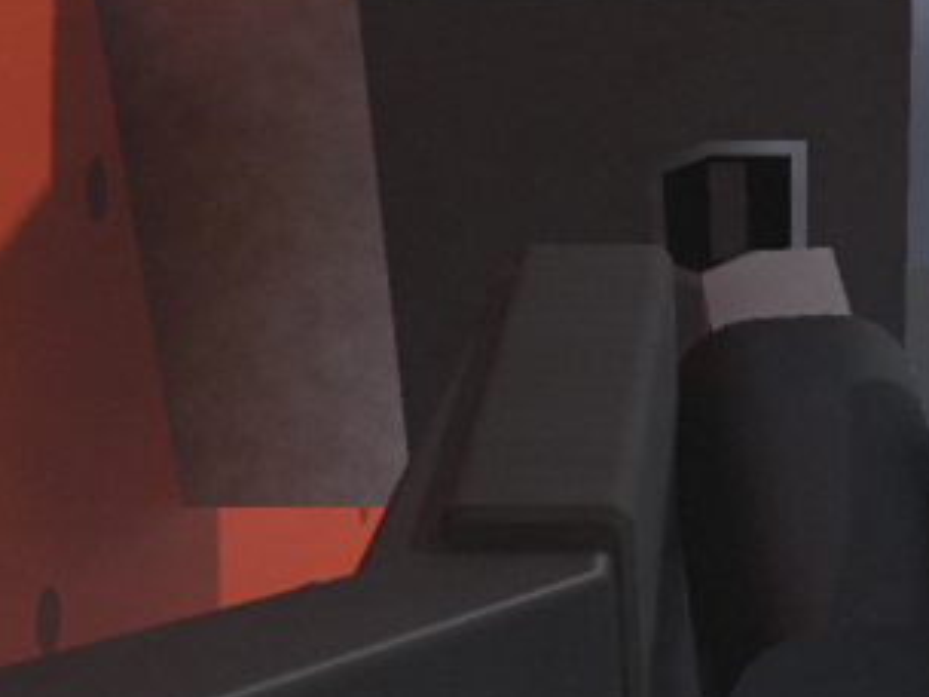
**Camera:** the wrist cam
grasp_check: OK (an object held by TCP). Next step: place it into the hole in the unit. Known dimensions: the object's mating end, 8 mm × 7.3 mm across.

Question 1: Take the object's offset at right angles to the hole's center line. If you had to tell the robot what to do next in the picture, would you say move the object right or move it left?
I'd say move it left.

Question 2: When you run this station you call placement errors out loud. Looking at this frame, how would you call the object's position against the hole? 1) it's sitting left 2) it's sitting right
2

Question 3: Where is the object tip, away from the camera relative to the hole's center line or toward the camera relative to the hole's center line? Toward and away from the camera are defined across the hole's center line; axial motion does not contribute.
Away

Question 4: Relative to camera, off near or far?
Far

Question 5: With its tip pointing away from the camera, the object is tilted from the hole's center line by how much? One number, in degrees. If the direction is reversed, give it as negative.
+0.9

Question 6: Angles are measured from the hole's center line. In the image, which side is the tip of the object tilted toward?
Left
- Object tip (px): (767, 312)
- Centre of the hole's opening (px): (728, 217)
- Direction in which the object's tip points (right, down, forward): [-0.13, -0.48, 0.87]
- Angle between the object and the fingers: 7.3 deg
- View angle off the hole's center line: 25.4 deg
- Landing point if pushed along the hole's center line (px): (769, 252)
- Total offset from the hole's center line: 3 mm
